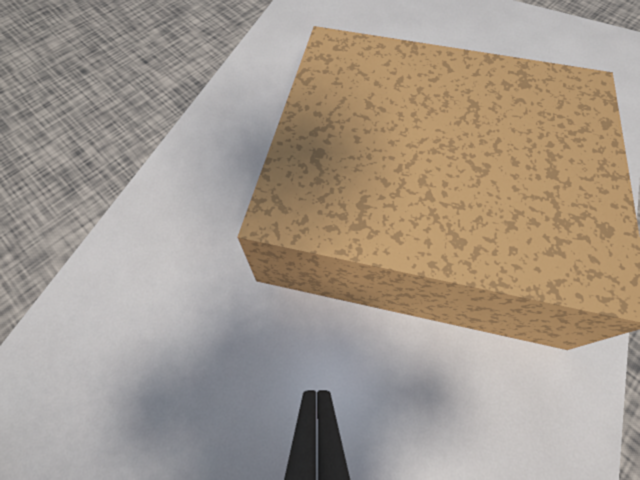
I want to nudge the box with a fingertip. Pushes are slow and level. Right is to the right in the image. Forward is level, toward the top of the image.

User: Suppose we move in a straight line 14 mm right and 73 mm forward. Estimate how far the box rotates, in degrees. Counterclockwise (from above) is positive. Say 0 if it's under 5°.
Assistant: -17
